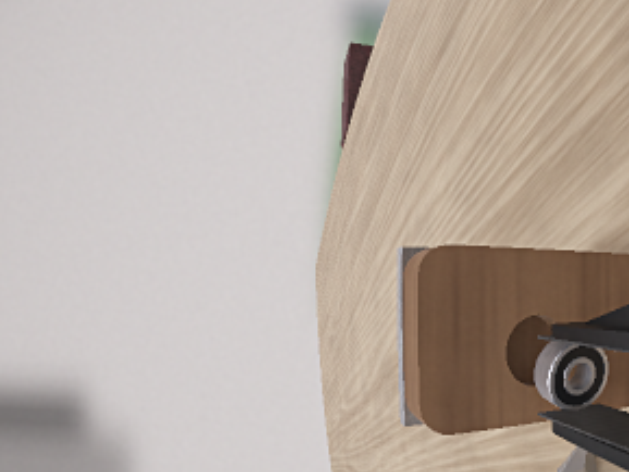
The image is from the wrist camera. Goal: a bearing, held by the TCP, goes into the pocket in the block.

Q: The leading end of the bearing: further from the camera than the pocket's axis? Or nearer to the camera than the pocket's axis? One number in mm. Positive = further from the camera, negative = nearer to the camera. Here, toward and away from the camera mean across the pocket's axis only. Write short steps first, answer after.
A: Leading end at [565, 369], pocket at [538, 350]
Gap along the axis ≈ 8.2 mm
Pushed straight in, it lands at [547, 365]
Its miss has a component of 12.4 px further from the camera
Scale that way ≈ 3.22 px/mm
Offset = 12.4 / 3.22 = 3.9 mm
=> 3.9

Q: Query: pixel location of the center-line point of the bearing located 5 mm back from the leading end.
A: [576, 374]

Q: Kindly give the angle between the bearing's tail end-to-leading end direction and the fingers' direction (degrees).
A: 8°

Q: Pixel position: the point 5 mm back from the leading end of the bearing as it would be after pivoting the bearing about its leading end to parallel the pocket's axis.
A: [576, 372]

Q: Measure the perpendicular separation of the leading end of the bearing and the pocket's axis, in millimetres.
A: 4.9 mm
